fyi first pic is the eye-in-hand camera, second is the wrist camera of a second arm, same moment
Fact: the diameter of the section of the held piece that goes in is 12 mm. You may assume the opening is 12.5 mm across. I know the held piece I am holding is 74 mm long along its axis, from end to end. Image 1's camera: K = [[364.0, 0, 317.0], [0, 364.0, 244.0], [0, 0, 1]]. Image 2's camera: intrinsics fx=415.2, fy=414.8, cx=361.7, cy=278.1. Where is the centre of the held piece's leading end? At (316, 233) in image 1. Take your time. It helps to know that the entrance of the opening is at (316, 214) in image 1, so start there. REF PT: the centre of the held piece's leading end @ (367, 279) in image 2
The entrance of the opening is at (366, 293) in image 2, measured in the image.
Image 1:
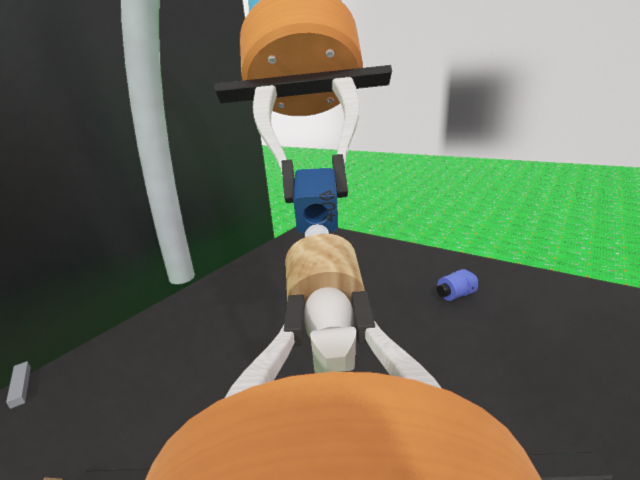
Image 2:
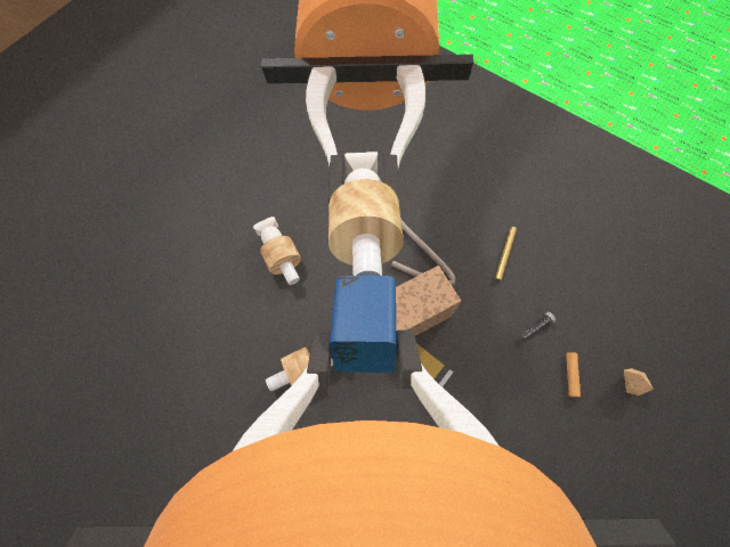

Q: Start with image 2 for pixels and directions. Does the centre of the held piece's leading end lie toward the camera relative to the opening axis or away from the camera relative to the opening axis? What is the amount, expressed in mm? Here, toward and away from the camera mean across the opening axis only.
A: 4.4 mm away
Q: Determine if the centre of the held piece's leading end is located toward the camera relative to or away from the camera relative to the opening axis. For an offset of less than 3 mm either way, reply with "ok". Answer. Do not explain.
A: away
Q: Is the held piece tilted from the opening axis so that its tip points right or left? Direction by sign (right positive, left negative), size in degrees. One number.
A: +4
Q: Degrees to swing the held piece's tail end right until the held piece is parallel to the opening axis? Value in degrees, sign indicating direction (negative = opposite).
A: +4
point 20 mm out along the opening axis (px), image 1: (316, 239)
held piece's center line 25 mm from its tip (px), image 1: (321, 268)
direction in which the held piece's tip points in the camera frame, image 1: [-0.09, -0.66, 0.74]
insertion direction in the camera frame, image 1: [-0.02, -0.67, 0.74]
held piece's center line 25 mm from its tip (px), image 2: (365, 234)
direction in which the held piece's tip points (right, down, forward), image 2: [0.04, 0.80, -0.60]
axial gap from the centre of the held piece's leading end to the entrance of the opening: 10.3 mm
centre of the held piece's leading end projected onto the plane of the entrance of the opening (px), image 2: (367, 299)
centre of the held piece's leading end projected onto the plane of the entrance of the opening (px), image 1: (316, 220)
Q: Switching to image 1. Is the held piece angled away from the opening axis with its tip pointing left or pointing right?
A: left
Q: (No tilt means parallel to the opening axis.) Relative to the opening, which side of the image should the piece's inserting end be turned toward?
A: Right
